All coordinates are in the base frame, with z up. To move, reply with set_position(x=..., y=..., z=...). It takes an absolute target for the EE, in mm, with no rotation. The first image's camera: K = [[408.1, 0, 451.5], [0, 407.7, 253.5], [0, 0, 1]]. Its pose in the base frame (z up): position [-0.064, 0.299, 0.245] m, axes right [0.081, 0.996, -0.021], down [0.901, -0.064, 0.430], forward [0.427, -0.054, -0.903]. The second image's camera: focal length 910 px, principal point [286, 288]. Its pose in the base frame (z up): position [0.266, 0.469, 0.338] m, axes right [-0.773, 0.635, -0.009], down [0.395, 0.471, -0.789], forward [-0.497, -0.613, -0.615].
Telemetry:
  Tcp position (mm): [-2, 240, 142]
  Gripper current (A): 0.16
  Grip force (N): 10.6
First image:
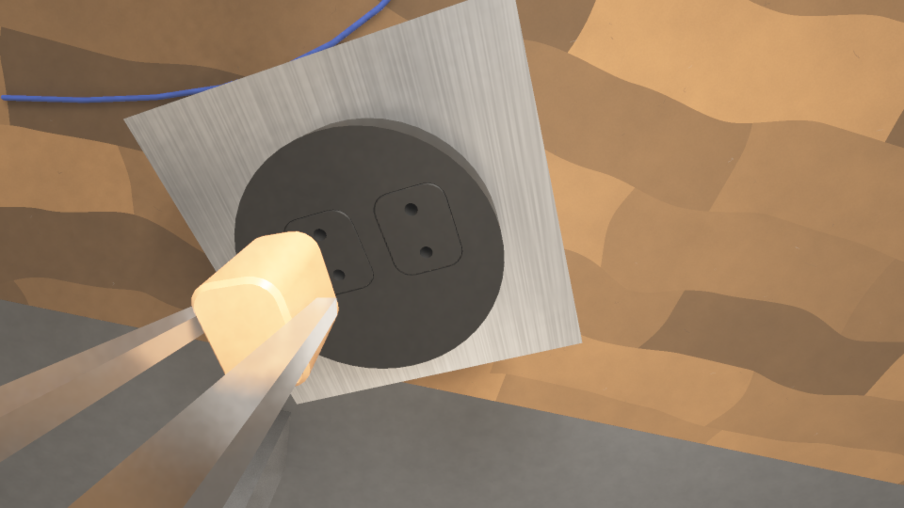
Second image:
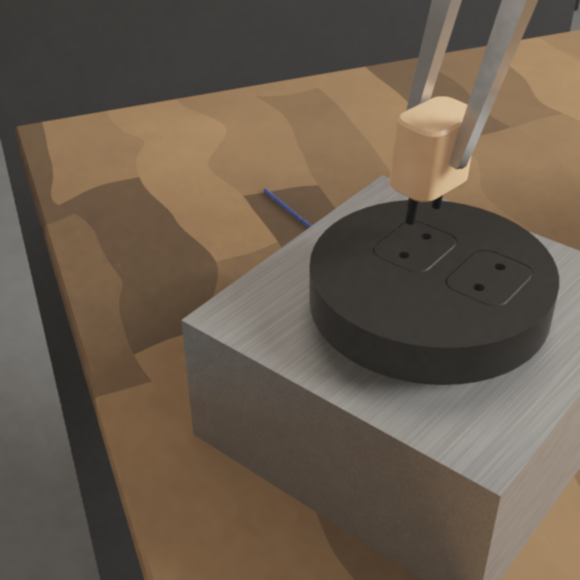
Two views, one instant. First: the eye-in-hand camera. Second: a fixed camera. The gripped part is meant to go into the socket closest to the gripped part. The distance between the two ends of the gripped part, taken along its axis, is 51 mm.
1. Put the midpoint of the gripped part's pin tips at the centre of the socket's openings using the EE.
set_position(x=3, y=241, z=128)
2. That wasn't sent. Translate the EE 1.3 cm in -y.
set_position(x=-2, y=227, z=142)
